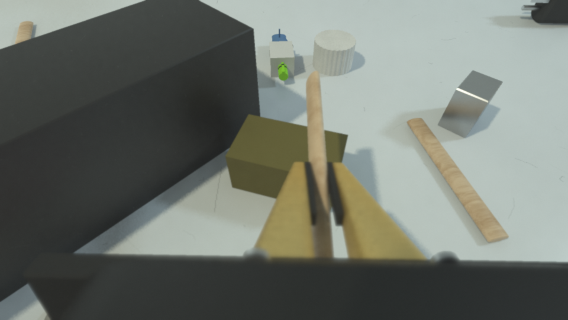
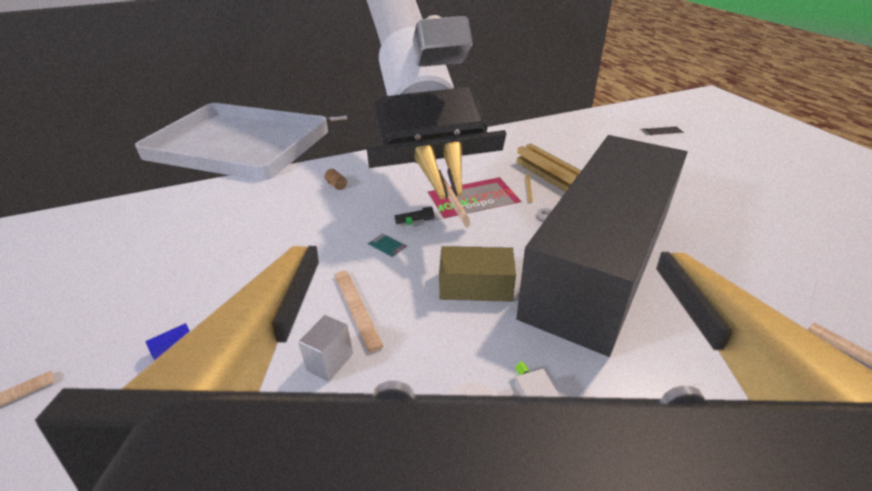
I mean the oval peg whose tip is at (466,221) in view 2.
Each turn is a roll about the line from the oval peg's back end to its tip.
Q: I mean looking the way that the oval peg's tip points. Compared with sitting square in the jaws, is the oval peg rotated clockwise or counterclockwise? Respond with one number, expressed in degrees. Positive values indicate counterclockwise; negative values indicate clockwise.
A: -12
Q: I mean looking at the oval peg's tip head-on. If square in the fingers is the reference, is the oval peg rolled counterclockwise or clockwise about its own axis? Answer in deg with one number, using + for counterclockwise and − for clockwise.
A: 12
